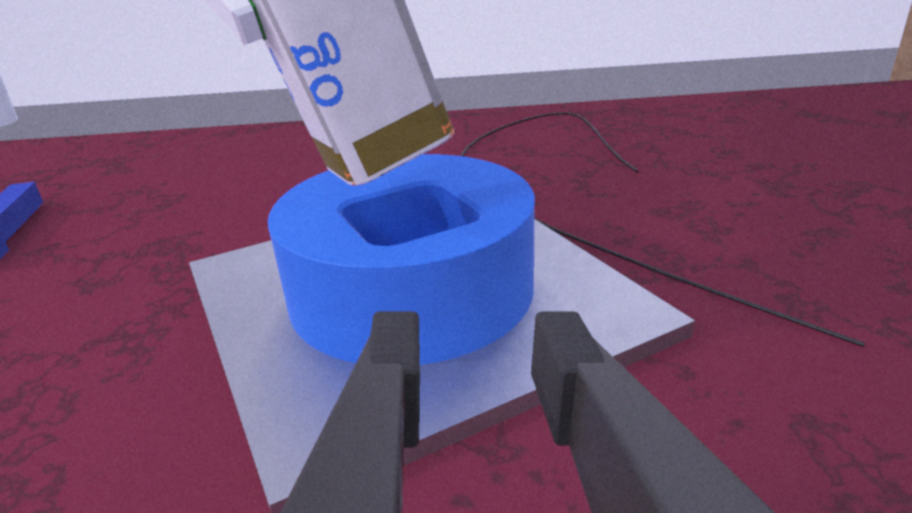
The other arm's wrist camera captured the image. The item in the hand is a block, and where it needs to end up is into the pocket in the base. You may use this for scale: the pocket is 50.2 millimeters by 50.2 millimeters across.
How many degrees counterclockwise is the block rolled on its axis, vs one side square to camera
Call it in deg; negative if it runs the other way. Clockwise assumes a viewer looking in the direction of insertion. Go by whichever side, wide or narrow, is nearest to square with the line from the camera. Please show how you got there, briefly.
Across its lower end, its midline runs from (340, 177) to (435, 127)
Square to the camera, that would run from (338, 173) to (439, 129)
So it's rolled about 14° counterclockwise
Final answer: 14
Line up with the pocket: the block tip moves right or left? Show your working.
Lower end at (389, 151), pocket at (408, 209)
Gap along the axis ≈ 28.8 mm
Pushed straight in, it lands at (396, 216)
Its miss has a component of 12.9 px left
Scale that way ≈ 2.35 px/mm
Offset = 12.9 / 2.35 = 5.5 mm
Final answer: Right
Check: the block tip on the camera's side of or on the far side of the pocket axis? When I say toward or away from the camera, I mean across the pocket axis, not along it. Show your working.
Lower end at (389, 151), pocket at (408, 209)
Gap along the axis ≈ 28.8 mm
Pushed straight in, it lands at (396, 216)
Its miss has a component of 5.7 px towards the camera
Scale that way ≈ 0.99 px/mm
Offset = 5.7 / 0.99 = 5.8 mm
Final answer: Camera's side
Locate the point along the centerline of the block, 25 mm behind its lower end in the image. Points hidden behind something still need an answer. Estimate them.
(363, 92)
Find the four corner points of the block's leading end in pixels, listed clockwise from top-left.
(326, 166), (415, 121), (459, 134), (357, 188)
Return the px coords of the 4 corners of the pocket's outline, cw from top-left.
(334, 203), (434, 178), (488, 215), (376, 248)
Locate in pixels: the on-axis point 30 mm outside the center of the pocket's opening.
(401, 142)
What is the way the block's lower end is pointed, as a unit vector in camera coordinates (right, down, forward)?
[0.34, 0.82, 0.46]
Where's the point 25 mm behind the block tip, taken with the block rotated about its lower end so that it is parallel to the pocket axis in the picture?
(381, 89)
